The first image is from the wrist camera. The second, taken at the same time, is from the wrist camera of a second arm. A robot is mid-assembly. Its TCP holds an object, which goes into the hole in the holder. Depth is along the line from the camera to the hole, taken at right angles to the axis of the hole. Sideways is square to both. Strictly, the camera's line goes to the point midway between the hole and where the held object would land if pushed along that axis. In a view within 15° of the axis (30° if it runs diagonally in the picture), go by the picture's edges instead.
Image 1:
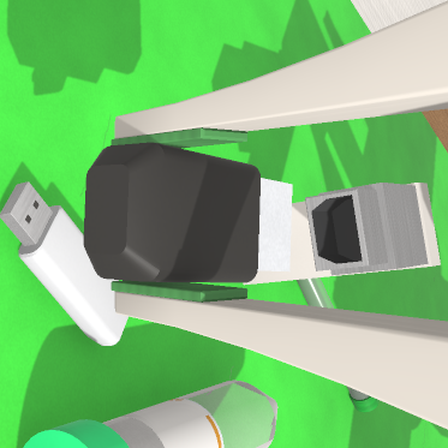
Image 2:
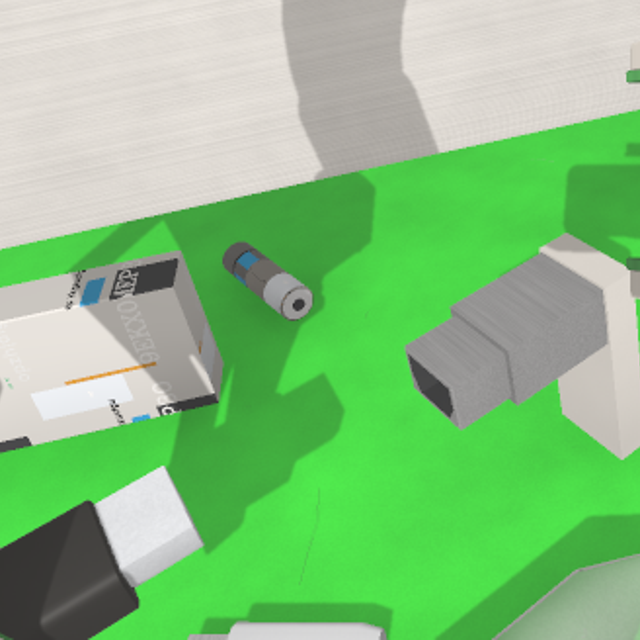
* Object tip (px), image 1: [265, 227]
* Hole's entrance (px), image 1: [335, 230]
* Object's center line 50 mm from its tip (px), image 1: [124, 211]
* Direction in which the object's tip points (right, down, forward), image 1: [0.71, 0.07, 0.70]
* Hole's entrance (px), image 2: [431, 388]
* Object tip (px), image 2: [186, 509]
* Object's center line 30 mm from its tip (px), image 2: [48, 590]
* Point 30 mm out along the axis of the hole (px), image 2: [331, 452]
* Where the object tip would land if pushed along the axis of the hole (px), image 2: [424, 362]
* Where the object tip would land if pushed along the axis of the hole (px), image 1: [366, 225]

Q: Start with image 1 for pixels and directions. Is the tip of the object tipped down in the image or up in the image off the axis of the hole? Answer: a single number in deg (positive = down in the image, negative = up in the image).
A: 4

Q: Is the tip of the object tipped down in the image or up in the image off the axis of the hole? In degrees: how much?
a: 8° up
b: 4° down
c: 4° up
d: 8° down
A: b

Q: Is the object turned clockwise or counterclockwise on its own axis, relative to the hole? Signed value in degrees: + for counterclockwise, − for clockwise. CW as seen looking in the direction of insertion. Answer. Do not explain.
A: -9

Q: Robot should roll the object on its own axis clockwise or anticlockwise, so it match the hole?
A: anticlockwise

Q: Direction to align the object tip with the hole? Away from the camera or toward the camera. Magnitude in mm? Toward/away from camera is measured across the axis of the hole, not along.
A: Away, 8.7 mm

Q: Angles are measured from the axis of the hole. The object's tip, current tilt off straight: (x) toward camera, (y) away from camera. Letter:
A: x

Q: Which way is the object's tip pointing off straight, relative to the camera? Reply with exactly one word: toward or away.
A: toward

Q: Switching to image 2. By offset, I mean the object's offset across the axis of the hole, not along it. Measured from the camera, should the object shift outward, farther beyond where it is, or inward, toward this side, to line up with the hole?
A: Outward

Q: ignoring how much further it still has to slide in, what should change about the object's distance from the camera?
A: make it farther

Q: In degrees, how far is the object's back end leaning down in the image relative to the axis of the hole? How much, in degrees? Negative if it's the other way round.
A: -1
